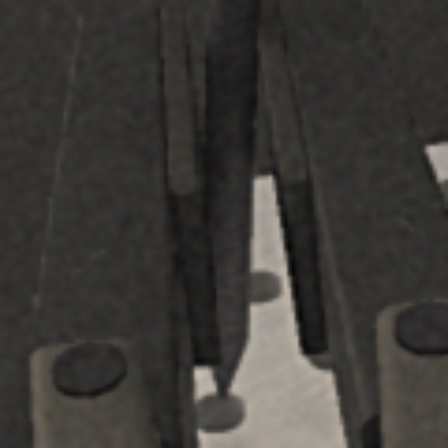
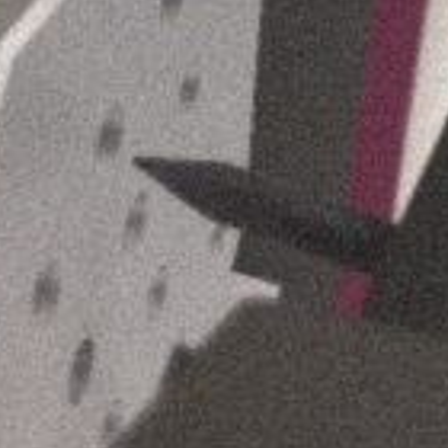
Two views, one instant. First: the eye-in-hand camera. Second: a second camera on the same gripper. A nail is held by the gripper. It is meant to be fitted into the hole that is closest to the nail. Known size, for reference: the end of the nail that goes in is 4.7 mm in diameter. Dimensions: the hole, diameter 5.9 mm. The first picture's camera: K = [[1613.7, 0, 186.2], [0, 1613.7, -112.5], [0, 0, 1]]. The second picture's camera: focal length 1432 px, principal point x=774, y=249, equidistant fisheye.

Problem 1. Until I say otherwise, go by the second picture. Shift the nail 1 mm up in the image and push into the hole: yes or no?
No. Tilt the nail's tail end 6° up in the image and 5° toward the camera, pivoting on its leading end. Then make that move, and push it straight in.
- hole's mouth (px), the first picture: x=218, y=412
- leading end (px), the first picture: x=223, y=397
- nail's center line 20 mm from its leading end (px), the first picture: x=227, y=221
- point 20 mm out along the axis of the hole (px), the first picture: x=195, y=242
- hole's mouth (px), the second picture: x=110, y=138
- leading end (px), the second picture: x=134, y=160
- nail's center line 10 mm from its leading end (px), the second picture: x=251, y=203
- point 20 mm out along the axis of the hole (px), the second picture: x=350, y=198
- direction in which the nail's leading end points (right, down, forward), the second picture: [-0.92, -0.33, -0.22]
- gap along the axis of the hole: 3 mm
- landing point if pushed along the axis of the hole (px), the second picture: x=104, y=152
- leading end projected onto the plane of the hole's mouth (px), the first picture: x=225, y=418
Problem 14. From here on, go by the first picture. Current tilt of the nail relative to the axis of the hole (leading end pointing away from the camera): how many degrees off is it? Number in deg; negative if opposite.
0
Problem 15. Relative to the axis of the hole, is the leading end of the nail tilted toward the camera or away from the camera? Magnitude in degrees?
0°
